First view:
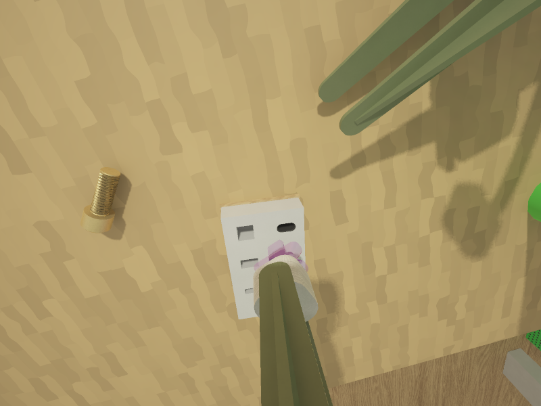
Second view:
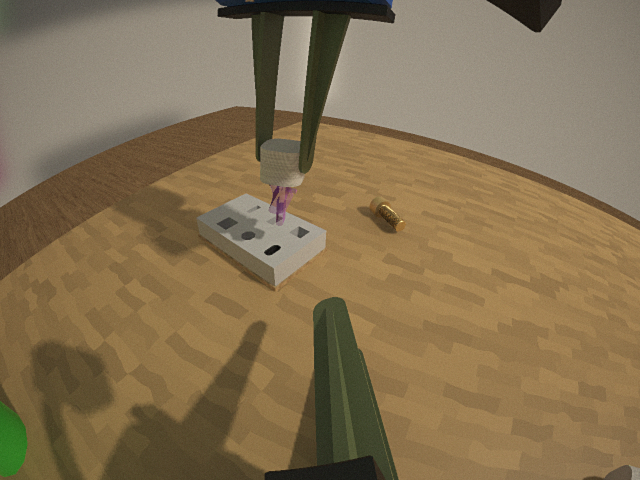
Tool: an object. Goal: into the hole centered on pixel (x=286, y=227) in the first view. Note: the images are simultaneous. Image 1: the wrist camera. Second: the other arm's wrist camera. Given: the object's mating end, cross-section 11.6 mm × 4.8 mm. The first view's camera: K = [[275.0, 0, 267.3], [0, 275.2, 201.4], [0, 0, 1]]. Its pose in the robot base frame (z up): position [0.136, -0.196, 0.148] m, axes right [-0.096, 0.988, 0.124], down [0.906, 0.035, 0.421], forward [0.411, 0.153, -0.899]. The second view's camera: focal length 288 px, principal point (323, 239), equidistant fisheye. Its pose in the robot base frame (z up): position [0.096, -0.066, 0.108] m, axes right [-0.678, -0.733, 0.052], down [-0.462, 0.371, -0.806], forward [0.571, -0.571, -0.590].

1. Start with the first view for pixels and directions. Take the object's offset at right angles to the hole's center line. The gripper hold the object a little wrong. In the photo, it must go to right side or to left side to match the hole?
Right side

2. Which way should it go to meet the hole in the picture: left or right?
Right

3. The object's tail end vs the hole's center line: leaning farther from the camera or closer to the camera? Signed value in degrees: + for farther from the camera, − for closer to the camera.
-3

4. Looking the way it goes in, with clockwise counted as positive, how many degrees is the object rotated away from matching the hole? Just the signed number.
-30

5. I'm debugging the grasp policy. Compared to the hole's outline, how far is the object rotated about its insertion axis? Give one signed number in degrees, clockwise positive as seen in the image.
-30°

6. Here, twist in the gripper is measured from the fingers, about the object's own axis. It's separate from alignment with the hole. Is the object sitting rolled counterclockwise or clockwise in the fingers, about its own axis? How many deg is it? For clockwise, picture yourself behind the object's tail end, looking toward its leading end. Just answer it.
17° counterclockwise

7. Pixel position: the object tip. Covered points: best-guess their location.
(275, 245)

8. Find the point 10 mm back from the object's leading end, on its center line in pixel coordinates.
(276, 254)

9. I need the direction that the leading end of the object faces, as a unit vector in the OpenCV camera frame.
[-0.07, -0.39, 0.92]

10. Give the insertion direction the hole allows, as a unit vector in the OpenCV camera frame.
[-0.12, -0.42, 0.90]

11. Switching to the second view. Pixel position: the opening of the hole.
(272, 249)

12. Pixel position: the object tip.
(280, 221)

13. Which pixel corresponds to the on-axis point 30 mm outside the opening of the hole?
(270, 213)

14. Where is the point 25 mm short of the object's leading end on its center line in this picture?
(282, 189)

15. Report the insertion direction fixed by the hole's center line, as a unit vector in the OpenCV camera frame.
[-0.05, 0.81, 0.59]

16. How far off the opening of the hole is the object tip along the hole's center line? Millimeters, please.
17.9 mm

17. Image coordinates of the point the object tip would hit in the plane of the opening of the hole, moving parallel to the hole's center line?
(281, 242)

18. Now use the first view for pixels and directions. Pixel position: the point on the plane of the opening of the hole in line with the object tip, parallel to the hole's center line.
(271, 231)

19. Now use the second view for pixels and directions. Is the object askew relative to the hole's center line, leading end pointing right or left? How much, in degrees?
4° left

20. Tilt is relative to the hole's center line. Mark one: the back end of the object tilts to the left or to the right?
right
